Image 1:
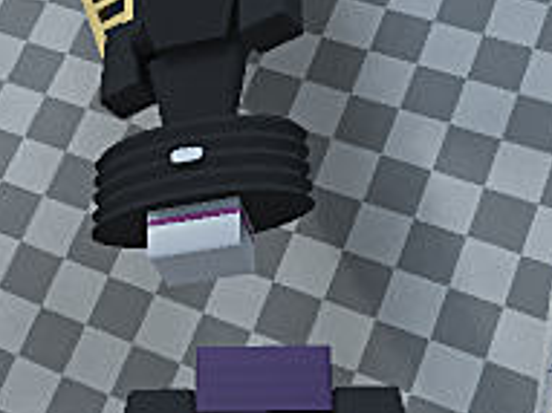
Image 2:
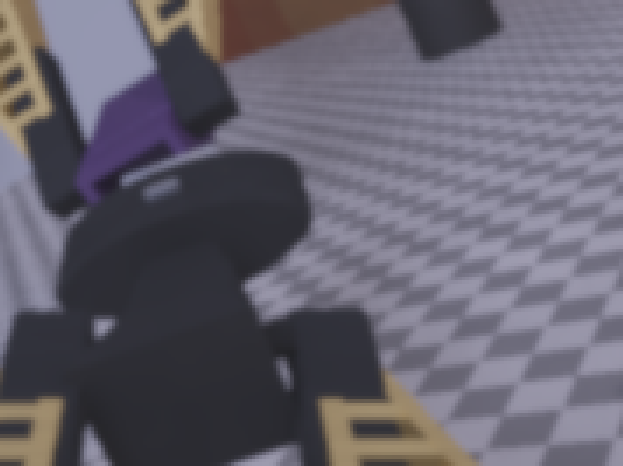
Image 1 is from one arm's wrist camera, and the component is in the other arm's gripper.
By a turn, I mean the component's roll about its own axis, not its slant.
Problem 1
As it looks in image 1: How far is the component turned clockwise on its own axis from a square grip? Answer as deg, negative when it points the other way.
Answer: +21
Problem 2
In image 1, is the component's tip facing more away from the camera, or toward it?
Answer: toward
